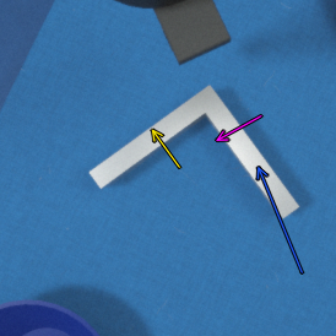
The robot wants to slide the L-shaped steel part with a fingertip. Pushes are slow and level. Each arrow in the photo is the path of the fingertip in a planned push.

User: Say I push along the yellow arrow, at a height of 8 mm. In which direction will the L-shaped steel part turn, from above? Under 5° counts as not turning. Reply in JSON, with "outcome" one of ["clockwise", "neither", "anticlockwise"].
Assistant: {"outcome": "clockwise"}
